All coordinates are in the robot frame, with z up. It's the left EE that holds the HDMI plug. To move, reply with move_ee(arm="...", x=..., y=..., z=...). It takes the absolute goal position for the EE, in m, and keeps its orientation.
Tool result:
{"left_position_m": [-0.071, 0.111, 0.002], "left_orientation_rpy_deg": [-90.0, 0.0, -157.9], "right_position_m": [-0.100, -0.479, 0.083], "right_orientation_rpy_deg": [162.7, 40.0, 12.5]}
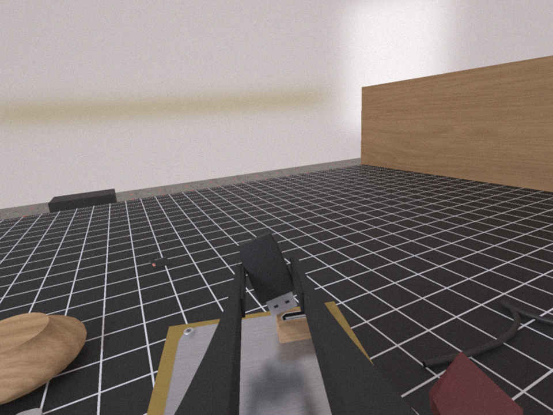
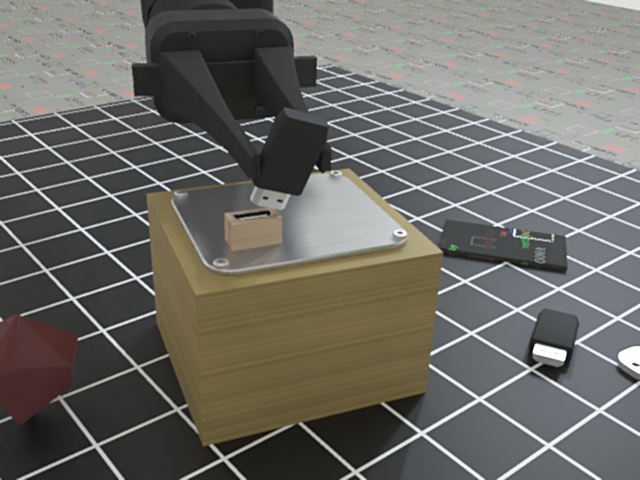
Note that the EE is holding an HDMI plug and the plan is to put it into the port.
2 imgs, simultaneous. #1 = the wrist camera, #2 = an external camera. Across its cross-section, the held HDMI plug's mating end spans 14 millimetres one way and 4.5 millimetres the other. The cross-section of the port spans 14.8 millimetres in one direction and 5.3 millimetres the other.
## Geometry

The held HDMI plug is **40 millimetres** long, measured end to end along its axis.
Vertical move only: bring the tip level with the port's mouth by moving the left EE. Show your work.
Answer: Now at [-0.071, 0.111, 0.002]
Move by [0.000, 0.000, -0.004]
x: -0.071 + 0.000 = -0.071
y: 0.111 + 0.000 = 0.111
z: 0.002 - 0.004 = -0.002
=> move_ee(arm="left", x=-0.071, y=0.111, z=-0.002)

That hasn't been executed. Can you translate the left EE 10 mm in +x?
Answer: move_ee(arm="left", x=-0.061, y=0.111, z=0.002)
